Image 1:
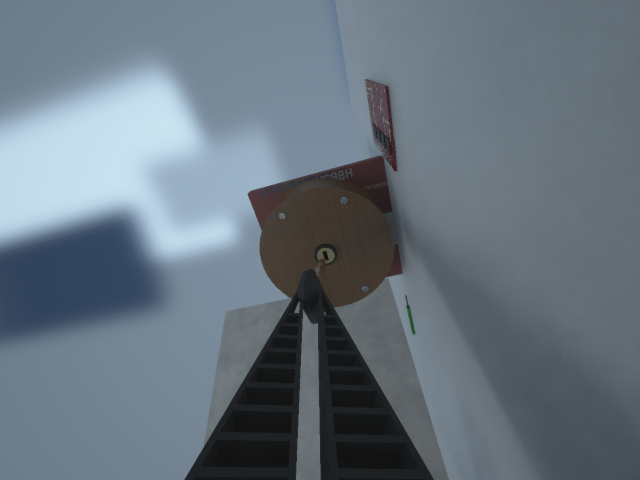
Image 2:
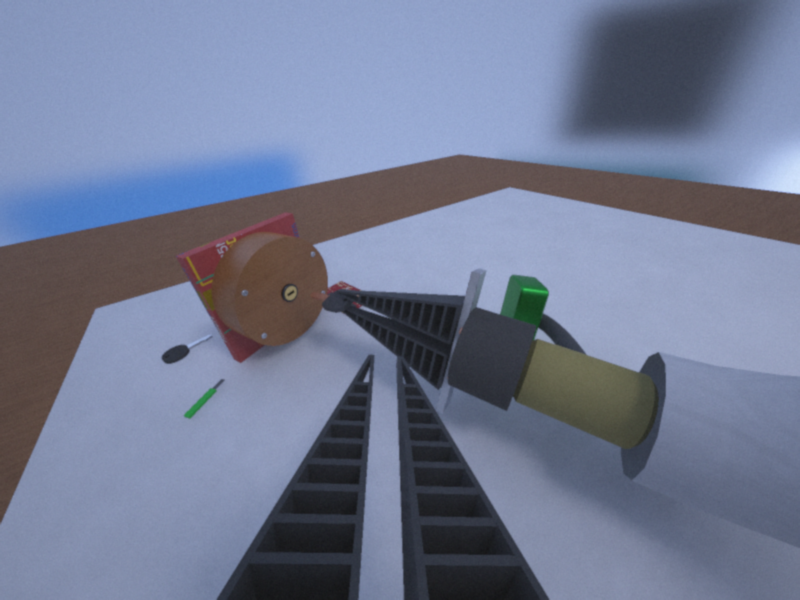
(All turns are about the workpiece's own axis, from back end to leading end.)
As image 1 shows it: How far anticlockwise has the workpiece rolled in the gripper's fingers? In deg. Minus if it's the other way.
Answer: 28

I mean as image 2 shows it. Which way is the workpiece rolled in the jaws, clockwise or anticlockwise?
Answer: anticlockwise
